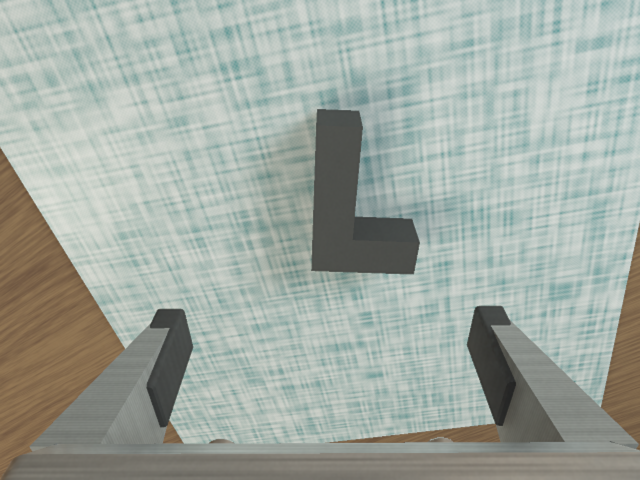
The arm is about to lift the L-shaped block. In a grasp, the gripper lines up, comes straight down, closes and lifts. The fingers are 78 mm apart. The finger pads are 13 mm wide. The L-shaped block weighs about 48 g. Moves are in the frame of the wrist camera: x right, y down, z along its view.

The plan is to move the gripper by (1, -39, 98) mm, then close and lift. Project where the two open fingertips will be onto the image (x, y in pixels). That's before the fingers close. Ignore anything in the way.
(249, 212) and (406, 210)

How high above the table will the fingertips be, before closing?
16 mm

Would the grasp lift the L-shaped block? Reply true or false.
true

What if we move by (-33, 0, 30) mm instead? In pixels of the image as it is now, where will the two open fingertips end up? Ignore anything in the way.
(120, 311) and (345, 309)

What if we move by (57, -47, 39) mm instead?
(375, 178) and (590, 175)

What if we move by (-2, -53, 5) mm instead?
(186, 141) and (456, 137)

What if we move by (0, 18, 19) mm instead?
(207, 373) and (449, 371)

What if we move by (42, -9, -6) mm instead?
(342, 300) and (637, 297)

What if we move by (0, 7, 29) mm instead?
(213, 332) and (441, 330)

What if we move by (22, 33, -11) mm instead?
(265, 466) and (574, 465)
